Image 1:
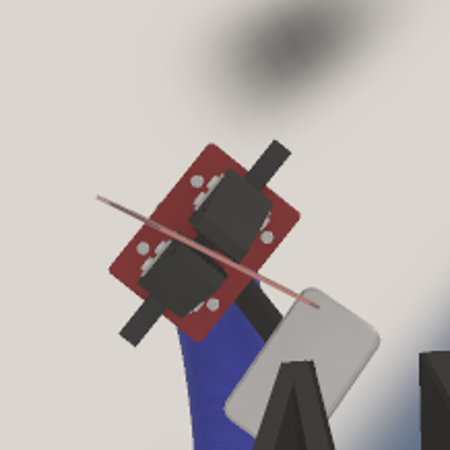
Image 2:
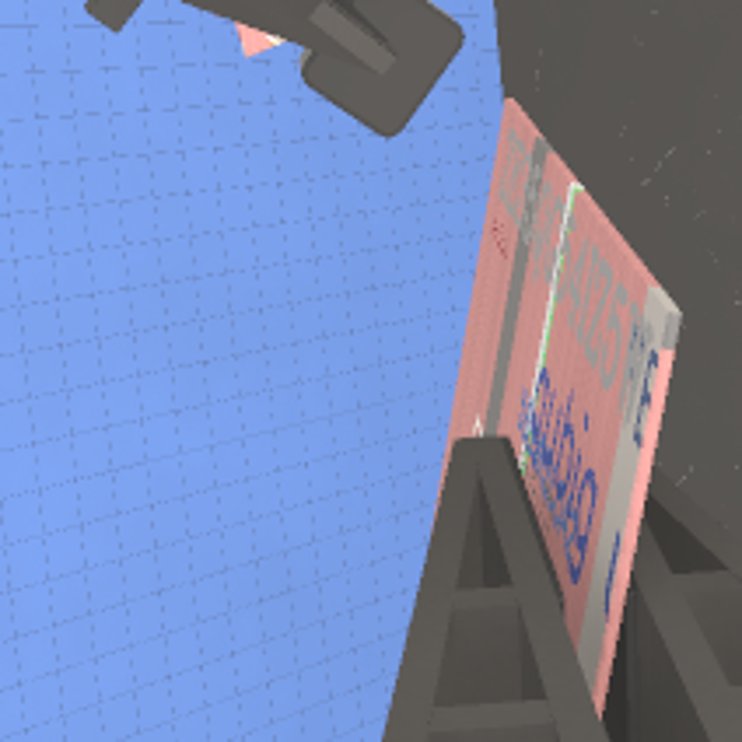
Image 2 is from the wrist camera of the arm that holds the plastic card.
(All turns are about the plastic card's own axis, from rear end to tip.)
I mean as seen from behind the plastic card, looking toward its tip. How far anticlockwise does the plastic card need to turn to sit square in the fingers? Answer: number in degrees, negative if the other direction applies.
12
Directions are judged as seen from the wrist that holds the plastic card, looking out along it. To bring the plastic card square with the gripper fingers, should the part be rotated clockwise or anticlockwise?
Anticlockwise
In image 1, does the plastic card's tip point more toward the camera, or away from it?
Toward
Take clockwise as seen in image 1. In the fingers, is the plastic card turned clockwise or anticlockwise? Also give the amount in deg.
Anticlockwise, 12°
